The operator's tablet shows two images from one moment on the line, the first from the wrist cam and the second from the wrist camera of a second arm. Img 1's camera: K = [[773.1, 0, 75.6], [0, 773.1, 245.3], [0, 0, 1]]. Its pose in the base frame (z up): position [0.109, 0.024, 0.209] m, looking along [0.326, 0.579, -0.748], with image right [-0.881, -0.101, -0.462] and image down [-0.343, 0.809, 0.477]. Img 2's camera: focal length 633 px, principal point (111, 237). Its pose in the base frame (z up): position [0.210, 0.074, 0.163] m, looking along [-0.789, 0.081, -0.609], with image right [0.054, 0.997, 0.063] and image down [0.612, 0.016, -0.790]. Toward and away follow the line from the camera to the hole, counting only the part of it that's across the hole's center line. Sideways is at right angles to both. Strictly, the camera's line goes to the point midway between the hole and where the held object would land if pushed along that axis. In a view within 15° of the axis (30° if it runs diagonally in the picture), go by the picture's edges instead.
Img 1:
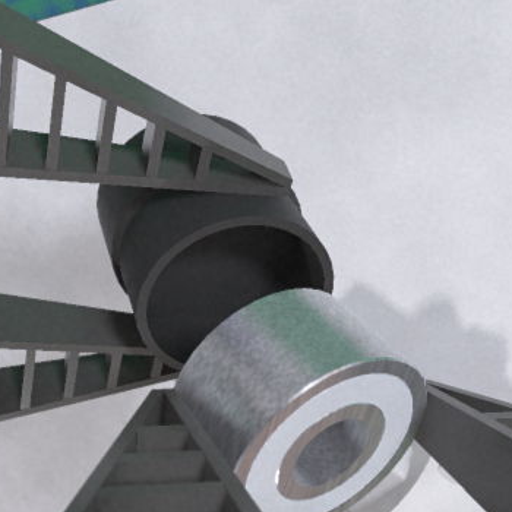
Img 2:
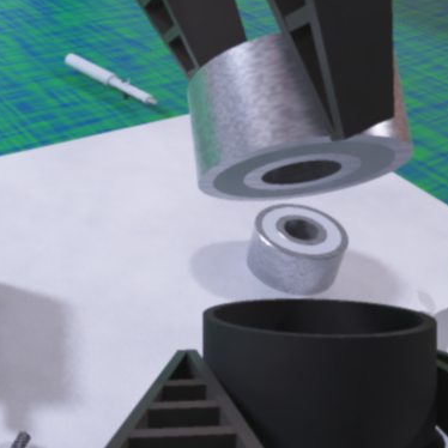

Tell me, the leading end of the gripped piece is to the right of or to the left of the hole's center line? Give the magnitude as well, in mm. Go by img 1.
Left, 1.4 mm
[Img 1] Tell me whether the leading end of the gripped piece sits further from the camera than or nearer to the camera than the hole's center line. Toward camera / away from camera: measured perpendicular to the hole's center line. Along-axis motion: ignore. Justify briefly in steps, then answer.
Img 1: leading end at (263, 377), hole at (235, 302)
Img 2: leading end at (300, 173), hole at (313, 314)
Let g be the gap along the axis, d the offset away from img 1's camera, and s the offset to the right in img 1
s ≈ -1.4 mm
In img 1 it looks 13.6 mm out along the axis: 0.68 g + 0.74 d = 13.6
In img 2 it looks 24.8 mm out along the axis: 0.99 g + 0.14 d + 0.1 s = 24.8
Solving: g = 26.0 mm, d = -5.5 mm
So: Nearer
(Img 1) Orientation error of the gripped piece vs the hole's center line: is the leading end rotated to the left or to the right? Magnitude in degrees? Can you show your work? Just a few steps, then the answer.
Leading end at (263, 377)
10 mm back along its center line: (298, 417)
If it were straight, that would be at (283, 421)
The difference has a component of 15.3 px to the right
At about 6.29 px/mm, that's 15.3 / 6.29 = 2.4 mm
Its rear end leans asin(2.4 / 10) = 14° that way, so its leading end points to the left
So: Left, 14°
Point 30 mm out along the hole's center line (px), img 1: (288, 410)
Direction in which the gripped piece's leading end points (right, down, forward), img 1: [-0.39, -0.51, 0.77]
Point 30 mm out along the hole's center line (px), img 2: (313, 152)
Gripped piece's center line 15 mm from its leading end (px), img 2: (289, 94)
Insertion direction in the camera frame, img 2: [0.02, 1.00, 0.05]
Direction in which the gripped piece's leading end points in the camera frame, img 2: [0.08, 0.98, -0.21]
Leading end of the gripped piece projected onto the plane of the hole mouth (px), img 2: (301, 319)
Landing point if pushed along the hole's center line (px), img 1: (220, 286)
